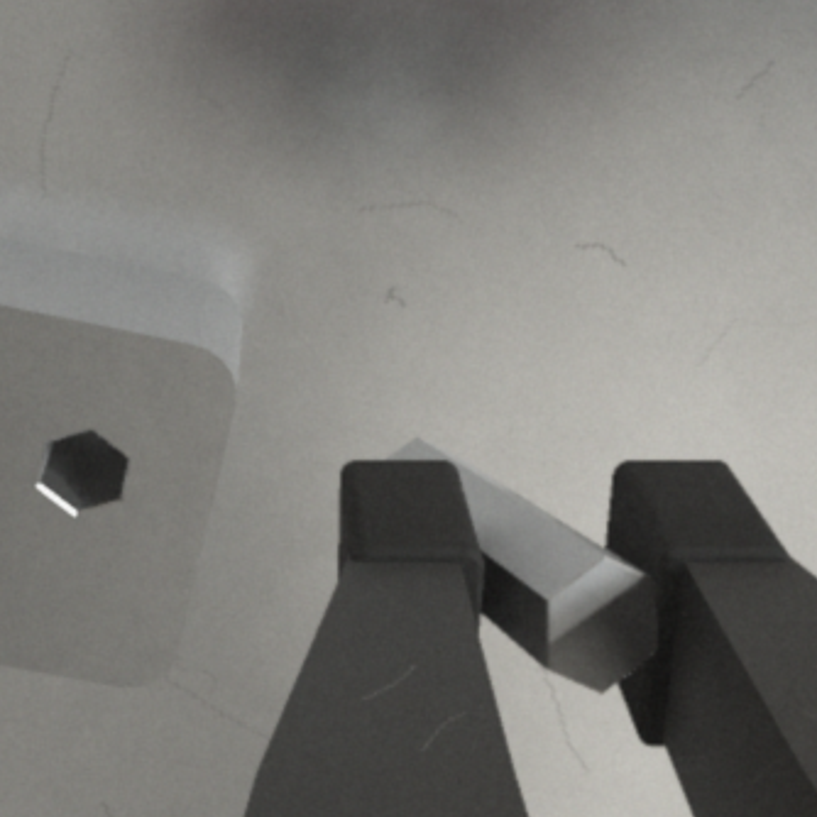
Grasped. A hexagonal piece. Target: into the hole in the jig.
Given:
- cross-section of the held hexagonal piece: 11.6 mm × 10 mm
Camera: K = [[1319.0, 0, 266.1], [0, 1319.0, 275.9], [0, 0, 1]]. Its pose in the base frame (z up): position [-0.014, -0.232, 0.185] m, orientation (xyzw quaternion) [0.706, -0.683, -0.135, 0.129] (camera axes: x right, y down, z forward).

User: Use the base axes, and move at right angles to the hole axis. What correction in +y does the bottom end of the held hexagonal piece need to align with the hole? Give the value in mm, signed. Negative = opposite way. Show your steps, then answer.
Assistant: Move right ≈ -40.3 mm, along [-0.05, -1.00, 0.00]
Move away from the camera ≈ 24.2 mm, along [-1.00, 0.05, 0.00]
y: -40.3 × -1.0 + 24.2 × 0.05 = 41.5 mm
So: 41.5
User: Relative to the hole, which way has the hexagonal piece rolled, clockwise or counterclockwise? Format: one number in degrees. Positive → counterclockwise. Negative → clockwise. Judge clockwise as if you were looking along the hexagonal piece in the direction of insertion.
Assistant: 12
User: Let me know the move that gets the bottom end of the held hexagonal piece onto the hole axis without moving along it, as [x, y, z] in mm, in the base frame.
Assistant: [-22.0, 41.5, 0.0]
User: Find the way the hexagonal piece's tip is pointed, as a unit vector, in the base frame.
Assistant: [-0.24, 0.28, -0.93]
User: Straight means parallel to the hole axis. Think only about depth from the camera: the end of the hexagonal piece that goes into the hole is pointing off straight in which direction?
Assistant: Away from the camera
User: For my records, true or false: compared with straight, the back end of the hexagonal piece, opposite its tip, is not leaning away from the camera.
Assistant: True
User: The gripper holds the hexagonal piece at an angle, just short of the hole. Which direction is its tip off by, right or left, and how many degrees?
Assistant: Left, 15 degrees
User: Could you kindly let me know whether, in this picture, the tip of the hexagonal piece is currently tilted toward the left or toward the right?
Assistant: The tip is tilted toward the left.
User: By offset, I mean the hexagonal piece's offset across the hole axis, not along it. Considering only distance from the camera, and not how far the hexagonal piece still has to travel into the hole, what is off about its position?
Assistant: It is too close to the camera
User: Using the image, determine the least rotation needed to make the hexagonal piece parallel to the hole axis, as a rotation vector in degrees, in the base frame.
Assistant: [-16, -14, 0]
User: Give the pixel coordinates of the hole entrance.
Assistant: (83,472)
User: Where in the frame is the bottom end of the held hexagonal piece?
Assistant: (416,488)
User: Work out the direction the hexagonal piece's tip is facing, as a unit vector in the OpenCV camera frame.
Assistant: [-0.27, -0.13, 0.95]
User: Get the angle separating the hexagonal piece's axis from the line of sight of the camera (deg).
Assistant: 28
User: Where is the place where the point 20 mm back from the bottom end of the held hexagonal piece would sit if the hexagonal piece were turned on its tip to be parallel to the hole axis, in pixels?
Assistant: (436,600)
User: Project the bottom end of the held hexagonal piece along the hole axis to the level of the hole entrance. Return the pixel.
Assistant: (390,339)
